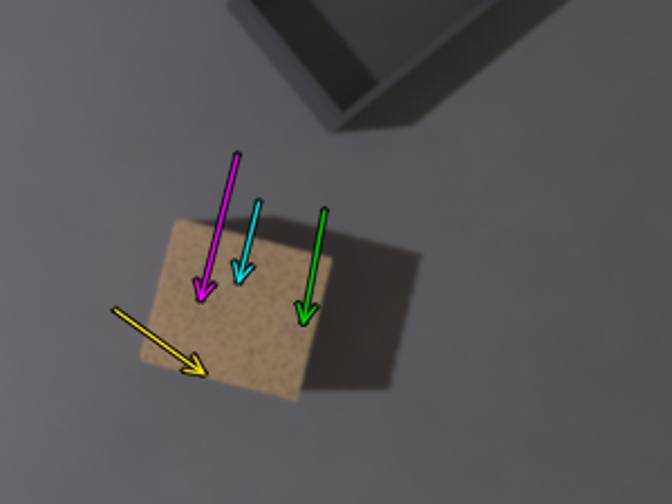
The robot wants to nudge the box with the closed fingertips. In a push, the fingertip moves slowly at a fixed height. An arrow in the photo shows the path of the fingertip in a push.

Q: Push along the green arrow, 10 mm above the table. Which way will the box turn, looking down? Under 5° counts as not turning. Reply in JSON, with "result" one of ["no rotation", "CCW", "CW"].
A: {"result": "CW"}
